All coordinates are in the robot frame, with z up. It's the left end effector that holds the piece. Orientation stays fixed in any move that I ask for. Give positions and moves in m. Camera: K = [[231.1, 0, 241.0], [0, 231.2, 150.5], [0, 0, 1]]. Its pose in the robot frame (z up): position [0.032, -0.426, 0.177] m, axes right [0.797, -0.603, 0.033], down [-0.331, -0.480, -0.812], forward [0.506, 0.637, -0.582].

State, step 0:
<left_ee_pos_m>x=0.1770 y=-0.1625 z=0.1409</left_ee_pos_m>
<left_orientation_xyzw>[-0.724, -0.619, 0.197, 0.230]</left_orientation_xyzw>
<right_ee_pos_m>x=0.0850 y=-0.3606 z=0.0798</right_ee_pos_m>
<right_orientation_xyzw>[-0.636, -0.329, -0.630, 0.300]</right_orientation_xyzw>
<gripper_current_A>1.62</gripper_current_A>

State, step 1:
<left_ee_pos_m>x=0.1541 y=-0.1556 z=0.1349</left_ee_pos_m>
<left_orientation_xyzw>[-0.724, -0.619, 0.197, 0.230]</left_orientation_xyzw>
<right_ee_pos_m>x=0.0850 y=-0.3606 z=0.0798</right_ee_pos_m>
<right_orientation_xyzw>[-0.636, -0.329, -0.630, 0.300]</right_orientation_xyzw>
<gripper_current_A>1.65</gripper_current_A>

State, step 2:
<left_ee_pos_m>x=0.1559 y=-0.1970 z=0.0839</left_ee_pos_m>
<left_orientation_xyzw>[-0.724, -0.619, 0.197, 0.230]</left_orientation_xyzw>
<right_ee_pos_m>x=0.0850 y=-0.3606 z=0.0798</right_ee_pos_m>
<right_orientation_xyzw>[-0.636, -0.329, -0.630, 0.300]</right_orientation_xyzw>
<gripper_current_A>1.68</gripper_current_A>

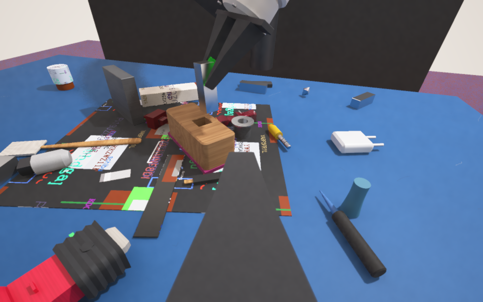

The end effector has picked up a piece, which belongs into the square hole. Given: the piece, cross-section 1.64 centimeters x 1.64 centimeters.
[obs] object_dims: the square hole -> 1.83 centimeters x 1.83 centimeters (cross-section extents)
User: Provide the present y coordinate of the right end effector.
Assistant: -0.3606

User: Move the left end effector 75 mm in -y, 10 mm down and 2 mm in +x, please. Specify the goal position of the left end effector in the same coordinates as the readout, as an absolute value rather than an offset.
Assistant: x=0.1579 y=-0.2720 z=0.0739

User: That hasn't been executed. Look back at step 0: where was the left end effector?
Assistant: x=0.1770 y=-0.1625 z=0.1409
